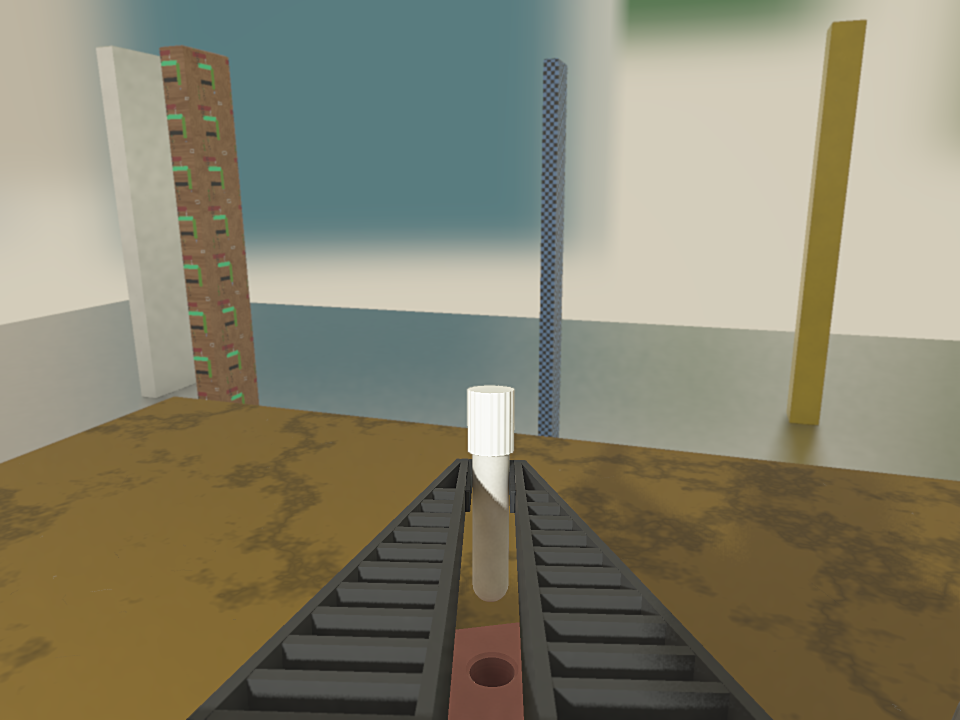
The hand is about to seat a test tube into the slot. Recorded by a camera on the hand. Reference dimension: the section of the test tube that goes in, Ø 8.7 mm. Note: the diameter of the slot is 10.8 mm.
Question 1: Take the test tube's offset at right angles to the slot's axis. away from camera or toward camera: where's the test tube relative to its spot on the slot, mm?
away from camera, 6.0 mm

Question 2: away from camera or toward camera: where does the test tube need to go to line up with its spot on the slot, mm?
toward camera, 6.0 mm

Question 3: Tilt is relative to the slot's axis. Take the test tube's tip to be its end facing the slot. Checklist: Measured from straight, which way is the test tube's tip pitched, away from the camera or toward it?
The tip is pitched 7° toward the camera.

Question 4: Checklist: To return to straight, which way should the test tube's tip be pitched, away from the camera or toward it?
The tip should be pitched 7° away from the camera.

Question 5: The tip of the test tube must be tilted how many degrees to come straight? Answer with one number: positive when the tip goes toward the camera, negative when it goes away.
-7°
